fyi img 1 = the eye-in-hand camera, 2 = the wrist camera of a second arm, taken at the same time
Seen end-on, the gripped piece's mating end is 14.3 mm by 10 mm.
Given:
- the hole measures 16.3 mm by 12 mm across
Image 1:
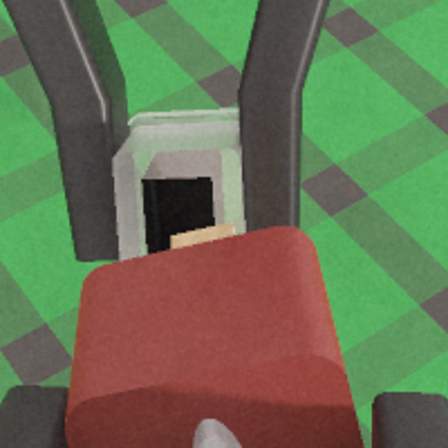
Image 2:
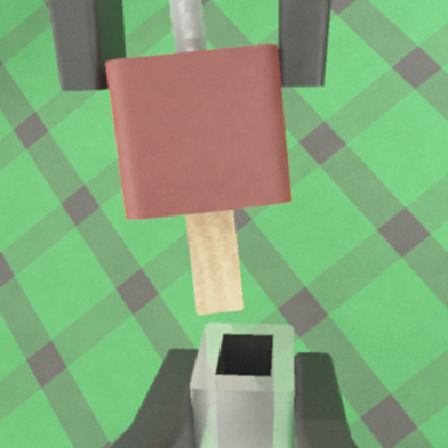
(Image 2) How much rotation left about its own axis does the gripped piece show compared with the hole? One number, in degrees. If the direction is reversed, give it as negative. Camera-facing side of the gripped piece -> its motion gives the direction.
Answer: -10

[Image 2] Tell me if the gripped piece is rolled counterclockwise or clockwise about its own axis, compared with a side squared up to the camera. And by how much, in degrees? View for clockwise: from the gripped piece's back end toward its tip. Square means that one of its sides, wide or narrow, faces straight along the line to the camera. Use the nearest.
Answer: 1 deg counterclockwise

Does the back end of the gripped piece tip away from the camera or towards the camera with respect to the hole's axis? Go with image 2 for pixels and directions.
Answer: Away

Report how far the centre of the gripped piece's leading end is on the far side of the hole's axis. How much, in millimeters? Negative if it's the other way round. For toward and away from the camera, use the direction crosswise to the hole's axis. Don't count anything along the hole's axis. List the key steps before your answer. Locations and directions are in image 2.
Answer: Image 2: tip at [219, 303], hole at [245, 353]
Image 1: tip at [211, 264], hole at [179, 224]
Let g be the gap along the axis, d the offset away from image 2's camera, and s the offset to the right in image 2
s ≈ -5.6 mm
In image 2 it looks 11.2 mm out along the axis: 0.83 g + 0.56 d + 0.01 s = 11.2
In image 1 it looks 4.3 mm out along the axis: 0.29 g + 0.83 d + 0.47 s = 4.3
Solving: g = 10.4 mm, d = 4.7 mm
So: 4.7

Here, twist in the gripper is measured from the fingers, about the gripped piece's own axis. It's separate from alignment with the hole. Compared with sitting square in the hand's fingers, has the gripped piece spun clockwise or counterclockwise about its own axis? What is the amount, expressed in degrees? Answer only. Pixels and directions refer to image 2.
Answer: 11 deg counterclockwise

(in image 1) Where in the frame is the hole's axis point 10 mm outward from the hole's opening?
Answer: [173, 241]

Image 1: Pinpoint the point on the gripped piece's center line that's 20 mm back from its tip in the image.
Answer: [217, 334]

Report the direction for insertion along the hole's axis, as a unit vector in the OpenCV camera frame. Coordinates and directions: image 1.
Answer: [0.16, -0.18, 0.97]

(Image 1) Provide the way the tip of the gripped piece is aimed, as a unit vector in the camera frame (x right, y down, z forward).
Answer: [0.04, -0.39, 0.92]

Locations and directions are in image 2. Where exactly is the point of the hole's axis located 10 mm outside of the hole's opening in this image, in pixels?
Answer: [244, 315]

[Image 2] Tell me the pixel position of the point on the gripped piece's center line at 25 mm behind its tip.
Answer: [206, 194]

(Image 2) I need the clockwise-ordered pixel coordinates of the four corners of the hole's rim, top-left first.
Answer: [222, 333], [273, 334], [271, 377], [214, 375]

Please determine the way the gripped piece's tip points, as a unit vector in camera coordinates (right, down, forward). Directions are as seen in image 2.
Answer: [0.11, 0.99, 0.12]

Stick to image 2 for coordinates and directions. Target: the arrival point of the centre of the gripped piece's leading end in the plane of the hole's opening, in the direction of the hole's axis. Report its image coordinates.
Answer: [220, 343]

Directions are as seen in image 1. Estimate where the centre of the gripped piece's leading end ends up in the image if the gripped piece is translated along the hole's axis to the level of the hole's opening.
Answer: [216, 245]

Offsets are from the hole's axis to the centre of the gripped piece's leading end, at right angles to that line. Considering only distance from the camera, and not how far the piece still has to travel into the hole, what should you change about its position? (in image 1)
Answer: Move it closer to the camera
